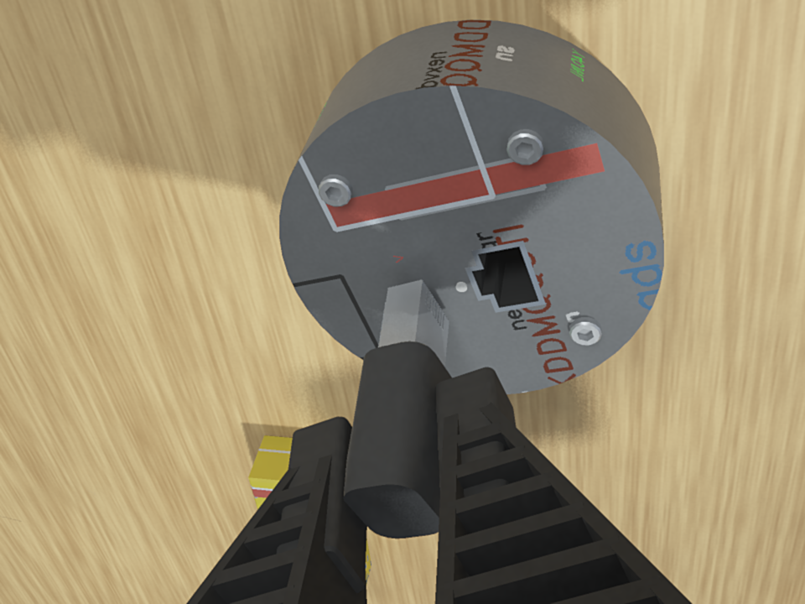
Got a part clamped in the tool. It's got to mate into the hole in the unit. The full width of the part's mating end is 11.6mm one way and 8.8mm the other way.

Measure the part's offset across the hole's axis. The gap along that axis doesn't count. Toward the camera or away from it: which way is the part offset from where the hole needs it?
Away
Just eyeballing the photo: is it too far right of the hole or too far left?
It's too far left.
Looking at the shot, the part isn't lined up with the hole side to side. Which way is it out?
Left
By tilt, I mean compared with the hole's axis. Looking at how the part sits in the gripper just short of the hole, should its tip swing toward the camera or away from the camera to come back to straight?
Its tip should swing 8° away from the camera.
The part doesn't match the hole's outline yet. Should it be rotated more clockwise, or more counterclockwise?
It should be rotated more clockwise.
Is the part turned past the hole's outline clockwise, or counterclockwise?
counterclockwise
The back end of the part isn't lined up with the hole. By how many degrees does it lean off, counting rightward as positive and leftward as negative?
+5°
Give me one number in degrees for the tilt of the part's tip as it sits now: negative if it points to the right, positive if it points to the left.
+5°
